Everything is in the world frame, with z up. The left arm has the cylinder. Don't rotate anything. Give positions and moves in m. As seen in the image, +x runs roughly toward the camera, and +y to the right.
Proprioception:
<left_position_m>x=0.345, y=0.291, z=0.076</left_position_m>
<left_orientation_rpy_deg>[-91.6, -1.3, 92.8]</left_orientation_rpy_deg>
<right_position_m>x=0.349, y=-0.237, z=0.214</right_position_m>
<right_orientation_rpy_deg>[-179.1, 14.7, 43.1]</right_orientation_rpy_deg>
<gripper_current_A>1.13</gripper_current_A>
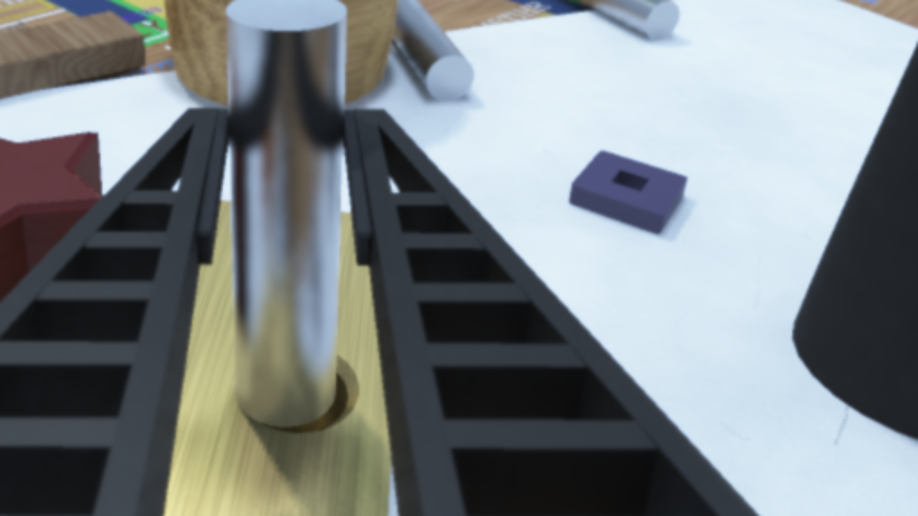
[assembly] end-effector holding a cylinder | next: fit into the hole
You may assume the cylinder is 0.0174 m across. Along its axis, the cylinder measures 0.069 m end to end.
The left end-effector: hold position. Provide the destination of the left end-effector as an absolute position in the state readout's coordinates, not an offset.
x=0.345, y=0.291, z=0.076
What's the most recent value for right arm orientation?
[-179.1, 14.7, 43.1]
